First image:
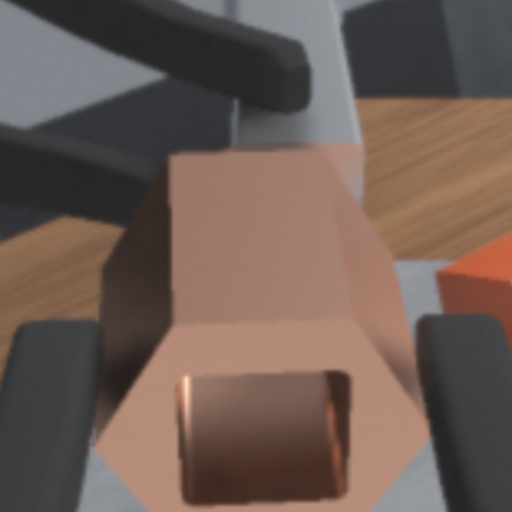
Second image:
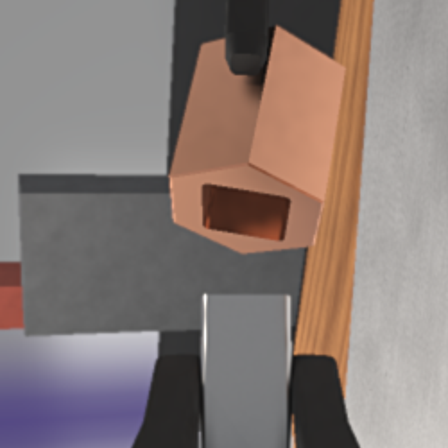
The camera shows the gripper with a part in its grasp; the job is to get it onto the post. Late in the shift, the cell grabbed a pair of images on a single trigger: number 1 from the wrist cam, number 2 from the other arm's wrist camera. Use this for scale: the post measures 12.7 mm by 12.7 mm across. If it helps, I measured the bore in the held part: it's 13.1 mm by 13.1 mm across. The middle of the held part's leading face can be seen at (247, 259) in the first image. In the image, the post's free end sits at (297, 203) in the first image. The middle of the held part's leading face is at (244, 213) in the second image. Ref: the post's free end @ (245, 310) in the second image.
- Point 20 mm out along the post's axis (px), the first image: (303, 292)
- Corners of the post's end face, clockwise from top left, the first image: (232, 141), (365, 143), (358, 264), (231, 262)
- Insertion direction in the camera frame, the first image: [-0.02, -0.42, 0.91]
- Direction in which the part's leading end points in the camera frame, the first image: [-0.07, -0.57, 0.82]
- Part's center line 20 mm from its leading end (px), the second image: (266, 106)
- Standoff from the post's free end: 13.8 mm
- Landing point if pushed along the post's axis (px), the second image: (244, 298)
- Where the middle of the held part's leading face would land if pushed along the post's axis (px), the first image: (247, 201)
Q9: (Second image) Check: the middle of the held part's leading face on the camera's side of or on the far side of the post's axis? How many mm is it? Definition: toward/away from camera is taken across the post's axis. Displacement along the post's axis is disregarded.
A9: Camera's side, 4.8 mm
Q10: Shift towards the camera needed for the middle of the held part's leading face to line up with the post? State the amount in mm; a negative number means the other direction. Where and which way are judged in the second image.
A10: -4.8
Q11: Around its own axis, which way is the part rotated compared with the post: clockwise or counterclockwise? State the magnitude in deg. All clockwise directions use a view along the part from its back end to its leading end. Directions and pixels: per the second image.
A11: Counterclockwise, 2 degrees
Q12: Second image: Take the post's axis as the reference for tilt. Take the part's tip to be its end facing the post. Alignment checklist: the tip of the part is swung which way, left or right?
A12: left
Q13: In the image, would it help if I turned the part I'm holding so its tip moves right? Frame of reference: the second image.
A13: Yes
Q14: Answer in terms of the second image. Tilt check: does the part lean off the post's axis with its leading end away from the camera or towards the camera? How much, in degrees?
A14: Towards, 3 degrees
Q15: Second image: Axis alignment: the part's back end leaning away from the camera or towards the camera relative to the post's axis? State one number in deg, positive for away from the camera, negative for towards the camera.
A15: 3
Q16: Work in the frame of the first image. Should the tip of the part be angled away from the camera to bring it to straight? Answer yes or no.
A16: yes
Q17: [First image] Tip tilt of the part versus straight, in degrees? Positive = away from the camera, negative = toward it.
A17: -10°
